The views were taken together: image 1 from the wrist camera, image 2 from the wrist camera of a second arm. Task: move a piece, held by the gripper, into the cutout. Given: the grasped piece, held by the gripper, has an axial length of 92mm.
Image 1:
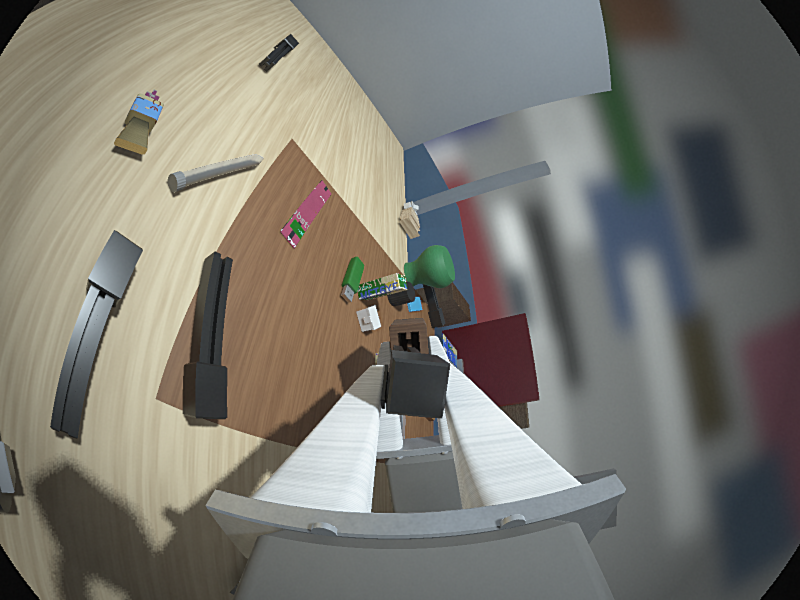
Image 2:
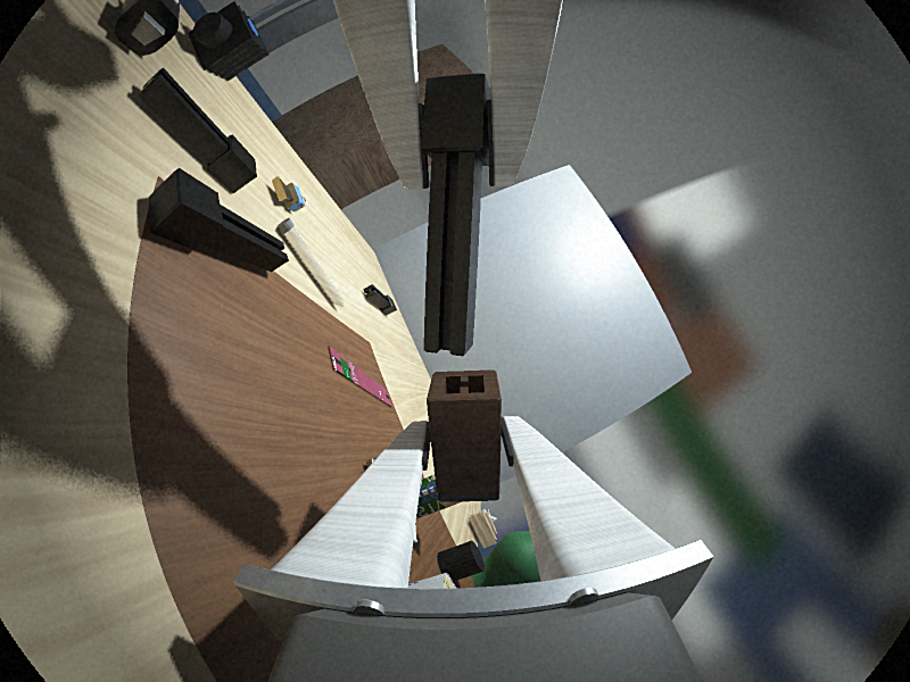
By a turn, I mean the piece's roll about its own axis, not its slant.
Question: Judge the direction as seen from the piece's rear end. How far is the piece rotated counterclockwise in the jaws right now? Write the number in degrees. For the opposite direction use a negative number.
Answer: -9

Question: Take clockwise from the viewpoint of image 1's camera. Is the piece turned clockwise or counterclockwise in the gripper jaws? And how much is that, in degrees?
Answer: Clockwise, 9°

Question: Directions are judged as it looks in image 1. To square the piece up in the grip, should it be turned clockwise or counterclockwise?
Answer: Counterclockwise
